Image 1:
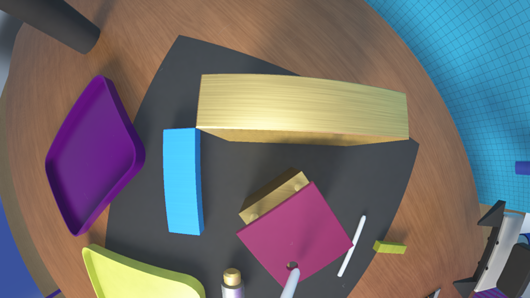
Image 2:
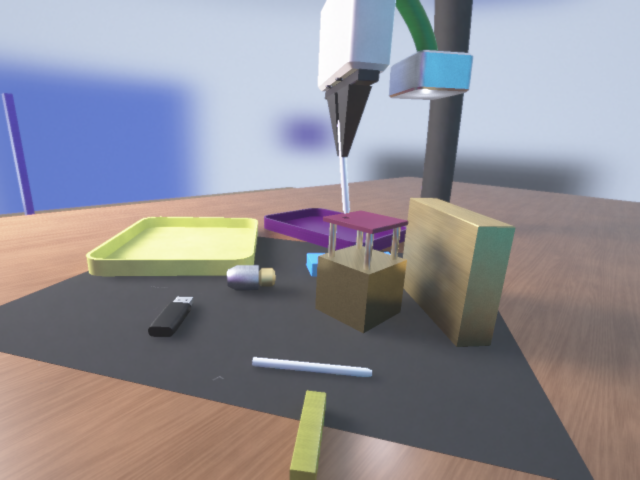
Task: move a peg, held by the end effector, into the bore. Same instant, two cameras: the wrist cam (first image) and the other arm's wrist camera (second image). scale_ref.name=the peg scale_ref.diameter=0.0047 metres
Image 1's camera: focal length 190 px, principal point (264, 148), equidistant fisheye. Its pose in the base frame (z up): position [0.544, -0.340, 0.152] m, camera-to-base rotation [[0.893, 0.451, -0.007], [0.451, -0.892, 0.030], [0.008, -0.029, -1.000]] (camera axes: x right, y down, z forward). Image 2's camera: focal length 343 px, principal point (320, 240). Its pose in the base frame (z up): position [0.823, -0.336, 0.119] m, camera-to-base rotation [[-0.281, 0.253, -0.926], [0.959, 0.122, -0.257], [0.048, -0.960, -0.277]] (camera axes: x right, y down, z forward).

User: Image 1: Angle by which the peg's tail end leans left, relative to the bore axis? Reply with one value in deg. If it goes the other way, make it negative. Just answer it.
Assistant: 20
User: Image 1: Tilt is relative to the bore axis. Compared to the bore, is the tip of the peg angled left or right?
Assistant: Right.
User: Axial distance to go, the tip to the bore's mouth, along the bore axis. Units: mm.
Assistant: 3 mm
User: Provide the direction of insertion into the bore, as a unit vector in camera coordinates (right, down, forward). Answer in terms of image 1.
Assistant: [-0.01, 0.03, 1.00]
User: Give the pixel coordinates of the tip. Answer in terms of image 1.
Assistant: (296, 270)
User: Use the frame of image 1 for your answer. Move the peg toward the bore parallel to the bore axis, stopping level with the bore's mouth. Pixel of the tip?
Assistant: (295, 266)
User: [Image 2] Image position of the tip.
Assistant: (346, 213)
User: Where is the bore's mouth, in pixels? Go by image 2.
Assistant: (346, 217)
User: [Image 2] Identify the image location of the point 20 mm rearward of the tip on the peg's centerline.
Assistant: (344, 185)
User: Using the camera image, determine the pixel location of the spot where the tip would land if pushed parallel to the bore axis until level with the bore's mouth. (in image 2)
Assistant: (346, 218)
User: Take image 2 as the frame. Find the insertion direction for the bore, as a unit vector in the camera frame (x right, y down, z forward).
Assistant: [-0.05, 0.96, 0.28]
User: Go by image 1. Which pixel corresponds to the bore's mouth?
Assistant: (292, 266)
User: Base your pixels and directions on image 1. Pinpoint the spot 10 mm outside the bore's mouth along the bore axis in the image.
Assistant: (295, 277)
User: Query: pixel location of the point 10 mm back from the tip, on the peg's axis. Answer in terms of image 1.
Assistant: (292, 282)
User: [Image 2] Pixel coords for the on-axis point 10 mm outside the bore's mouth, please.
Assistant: (347, 204)
